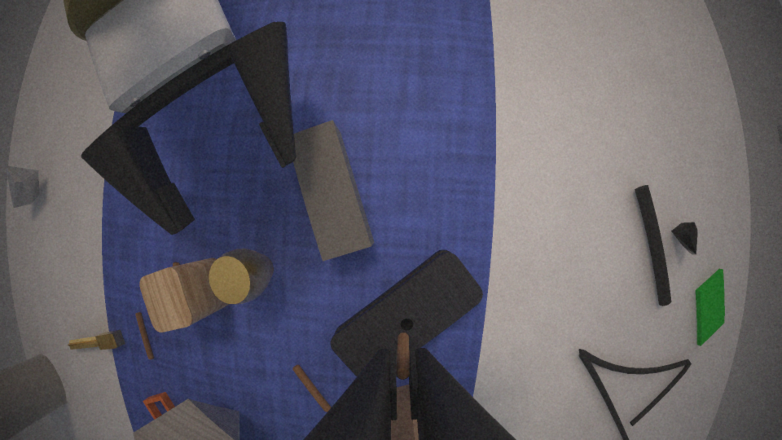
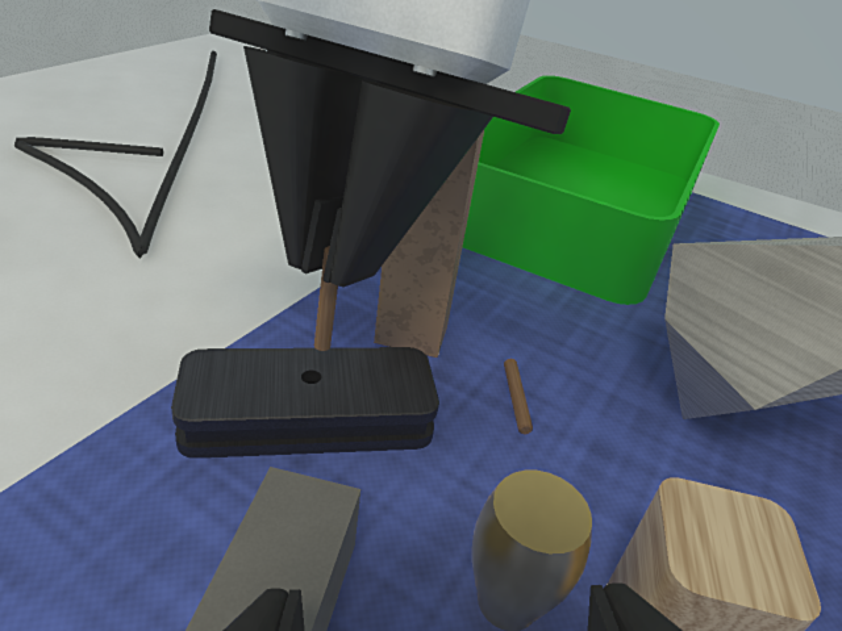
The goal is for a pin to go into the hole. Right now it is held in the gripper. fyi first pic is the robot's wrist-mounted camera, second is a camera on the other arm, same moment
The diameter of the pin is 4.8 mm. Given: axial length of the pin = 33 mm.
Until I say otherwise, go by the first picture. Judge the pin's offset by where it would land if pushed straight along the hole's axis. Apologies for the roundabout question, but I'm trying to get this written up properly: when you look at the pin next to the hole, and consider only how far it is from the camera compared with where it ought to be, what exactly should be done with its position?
Move it closer to the camera

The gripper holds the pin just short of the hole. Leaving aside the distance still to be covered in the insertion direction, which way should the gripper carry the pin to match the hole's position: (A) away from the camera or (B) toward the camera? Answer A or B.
B

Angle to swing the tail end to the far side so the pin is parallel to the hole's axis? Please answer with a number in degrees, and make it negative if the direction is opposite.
-3

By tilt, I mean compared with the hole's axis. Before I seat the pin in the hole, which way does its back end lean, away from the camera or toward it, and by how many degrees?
Away from the camera, by 3 degrees.

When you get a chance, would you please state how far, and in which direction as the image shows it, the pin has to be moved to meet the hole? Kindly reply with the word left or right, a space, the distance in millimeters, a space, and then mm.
right 2.2 mm

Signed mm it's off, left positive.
2.2 mm

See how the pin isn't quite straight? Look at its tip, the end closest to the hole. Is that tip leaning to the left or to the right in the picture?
Right
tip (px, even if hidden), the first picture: (403, 336)
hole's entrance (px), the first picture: (406, 324)
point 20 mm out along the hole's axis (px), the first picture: (408, 340)
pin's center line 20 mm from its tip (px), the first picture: (403, 357)
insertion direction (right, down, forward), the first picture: [0.01, -0.01, 1.00]
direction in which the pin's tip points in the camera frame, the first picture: [0.04, -0.06, 1.00]
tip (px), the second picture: (322, 347)
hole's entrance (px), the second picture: (311, 376)
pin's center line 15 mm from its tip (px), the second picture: (327, 305)
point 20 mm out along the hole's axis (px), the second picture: (313, 324)
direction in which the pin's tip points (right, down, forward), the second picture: [-0.18, 0.81, 0.56]
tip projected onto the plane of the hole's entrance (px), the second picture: (320, 375)
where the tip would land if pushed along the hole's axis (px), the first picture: (402, 328)
